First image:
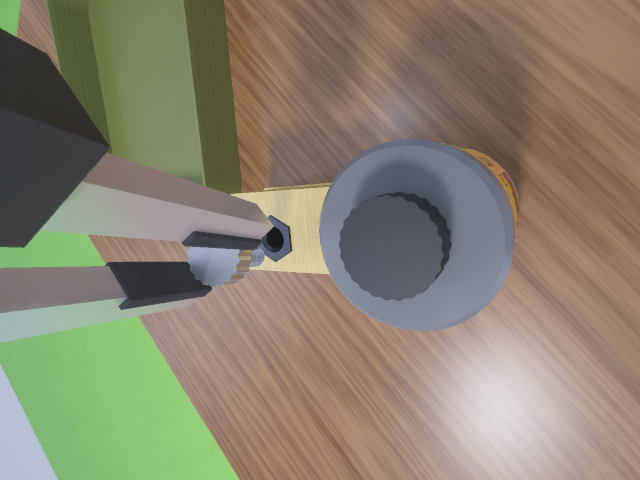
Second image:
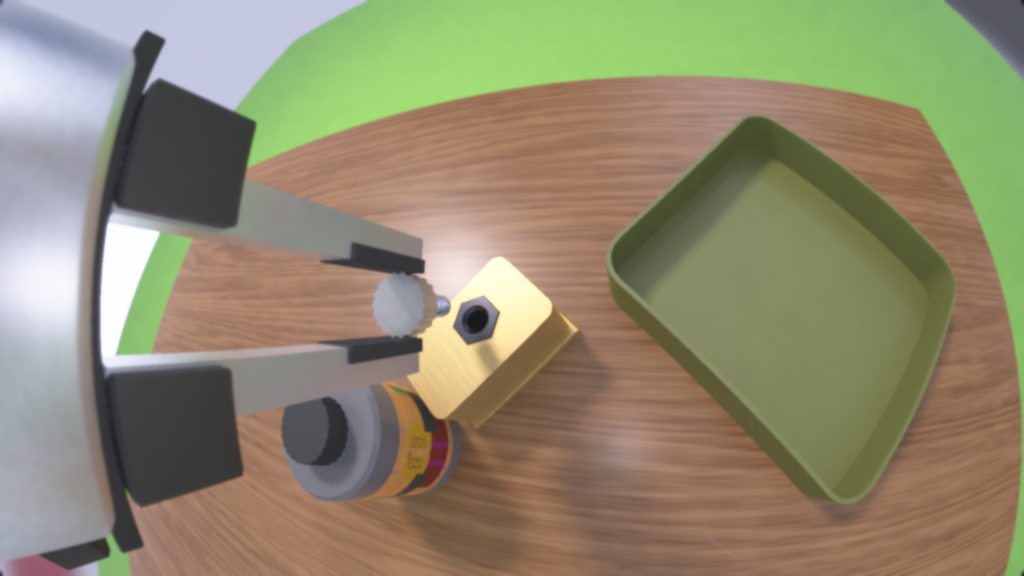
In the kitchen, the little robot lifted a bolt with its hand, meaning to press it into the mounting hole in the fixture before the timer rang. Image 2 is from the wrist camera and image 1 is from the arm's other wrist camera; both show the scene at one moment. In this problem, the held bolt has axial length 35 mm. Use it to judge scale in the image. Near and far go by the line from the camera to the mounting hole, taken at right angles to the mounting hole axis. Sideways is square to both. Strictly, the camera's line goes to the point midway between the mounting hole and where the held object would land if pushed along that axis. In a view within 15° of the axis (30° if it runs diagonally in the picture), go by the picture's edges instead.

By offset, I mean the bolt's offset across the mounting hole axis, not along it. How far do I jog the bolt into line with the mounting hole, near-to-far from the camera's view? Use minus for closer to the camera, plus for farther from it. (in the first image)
+2.9 mm
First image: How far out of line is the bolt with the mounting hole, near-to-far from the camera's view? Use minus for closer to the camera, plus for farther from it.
-2.9 mm
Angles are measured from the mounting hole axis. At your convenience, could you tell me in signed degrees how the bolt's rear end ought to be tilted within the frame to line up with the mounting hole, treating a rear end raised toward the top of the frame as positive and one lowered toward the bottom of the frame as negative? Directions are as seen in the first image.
-11°
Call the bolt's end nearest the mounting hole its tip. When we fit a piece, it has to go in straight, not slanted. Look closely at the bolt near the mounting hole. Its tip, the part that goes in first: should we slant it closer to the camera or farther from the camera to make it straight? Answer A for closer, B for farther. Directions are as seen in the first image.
A
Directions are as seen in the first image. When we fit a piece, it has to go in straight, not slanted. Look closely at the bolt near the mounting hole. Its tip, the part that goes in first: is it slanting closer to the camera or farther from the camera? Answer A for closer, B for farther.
B
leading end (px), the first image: (256, 256)
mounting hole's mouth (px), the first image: (272, 239)
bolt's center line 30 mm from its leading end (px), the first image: (220, 256)
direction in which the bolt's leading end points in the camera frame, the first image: [0.30, 0.06, 0.95]
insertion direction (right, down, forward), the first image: [0.45, -0.20, 0.87]
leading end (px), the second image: (442, 306)
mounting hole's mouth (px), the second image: (475, 319)
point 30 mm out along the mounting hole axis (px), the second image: (443, 299)
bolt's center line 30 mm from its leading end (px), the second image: (405, 305)
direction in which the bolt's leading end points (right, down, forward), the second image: [0.30, 0.06, 0.95]
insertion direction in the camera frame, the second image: [0.35, 0.36, 0.86]
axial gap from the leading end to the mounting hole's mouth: 21.0 mm
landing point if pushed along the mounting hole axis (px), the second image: (463, 319)
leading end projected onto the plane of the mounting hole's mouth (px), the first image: (279, 247)
